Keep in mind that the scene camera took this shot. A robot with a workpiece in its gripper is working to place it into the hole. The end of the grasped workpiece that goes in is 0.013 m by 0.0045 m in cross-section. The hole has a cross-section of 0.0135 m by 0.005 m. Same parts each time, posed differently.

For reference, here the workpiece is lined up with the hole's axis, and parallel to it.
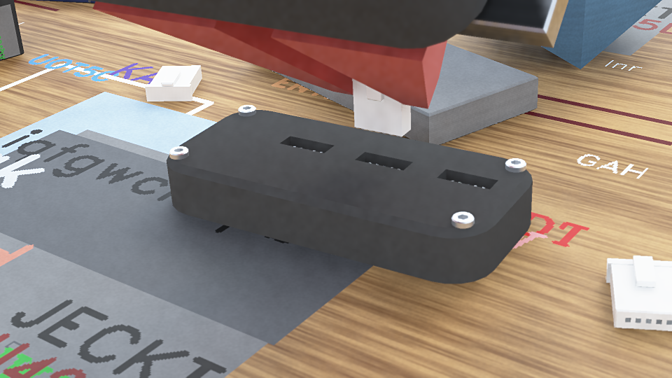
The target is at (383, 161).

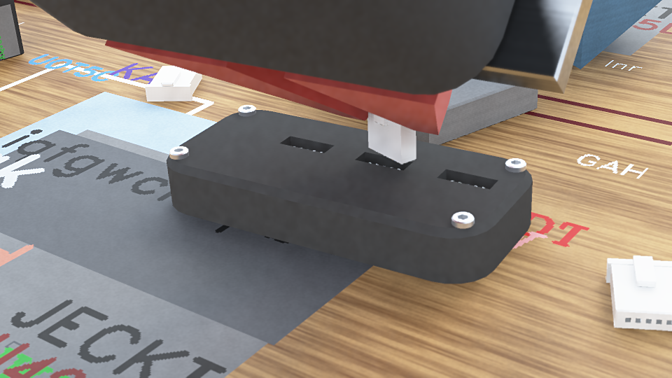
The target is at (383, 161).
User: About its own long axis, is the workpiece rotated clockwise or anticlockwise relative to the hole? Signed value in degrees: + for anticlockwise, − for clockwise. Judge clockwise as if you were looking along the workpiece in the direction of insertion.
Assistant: -23.6

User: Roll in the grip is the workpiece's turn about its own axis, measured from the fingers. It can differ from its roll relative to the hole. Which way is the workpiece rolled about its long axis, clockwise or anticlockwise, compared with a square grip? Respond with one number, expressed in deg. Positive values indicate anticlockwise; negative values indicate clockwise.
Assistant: -23.6

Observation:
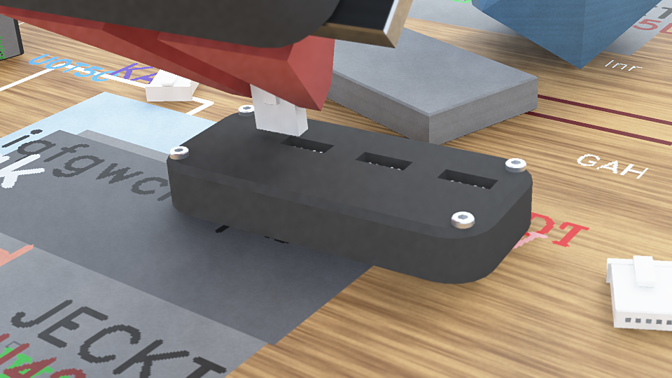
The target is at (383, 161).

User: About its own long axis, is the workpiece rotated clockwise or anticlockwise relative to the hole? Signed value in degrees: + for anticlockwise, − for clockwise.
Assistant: 0.9

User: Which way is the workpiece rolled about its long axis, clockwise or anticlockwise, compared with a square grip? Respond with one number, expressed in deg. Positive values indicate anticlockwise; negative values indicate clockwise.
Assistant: 0.0

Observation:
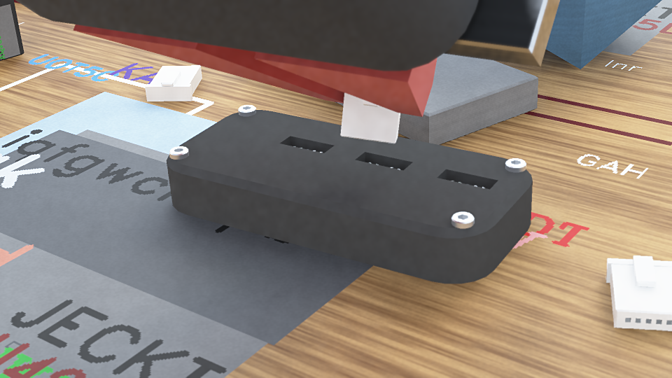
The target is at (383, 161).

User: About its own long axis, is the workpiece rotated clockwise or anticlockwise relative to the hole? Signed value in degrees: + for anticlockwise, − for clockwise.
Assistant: 21.3

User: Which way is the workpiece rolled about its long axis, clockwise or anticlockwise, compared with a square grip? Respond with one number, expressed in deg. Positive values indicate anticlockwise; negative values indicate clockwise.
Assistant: 21.7

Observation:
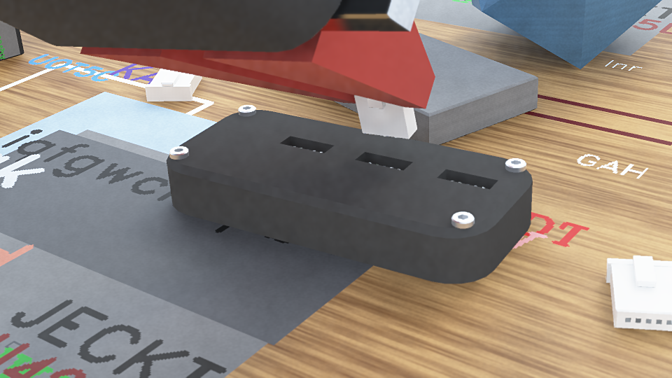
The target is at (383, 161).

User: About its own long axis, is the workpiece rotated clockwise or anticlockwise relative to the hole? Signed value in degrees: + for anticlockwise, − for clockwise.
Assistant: 0.0

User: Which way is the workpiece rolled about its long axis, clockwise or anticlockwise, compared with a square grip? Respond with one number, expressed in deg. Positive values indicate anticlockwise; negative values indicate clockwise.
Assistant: 10.6

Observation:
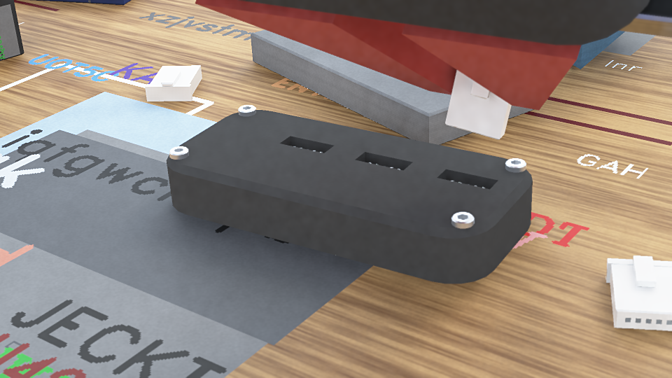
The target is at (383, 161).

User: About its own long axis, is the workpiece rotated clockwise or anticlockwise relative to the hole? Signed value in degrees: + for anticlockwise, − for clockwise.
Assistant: 8.4

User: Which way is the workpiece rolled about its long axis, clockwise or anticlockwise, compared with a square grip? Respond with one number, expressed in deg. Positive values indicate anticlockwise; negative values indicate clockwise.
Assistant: 9.1
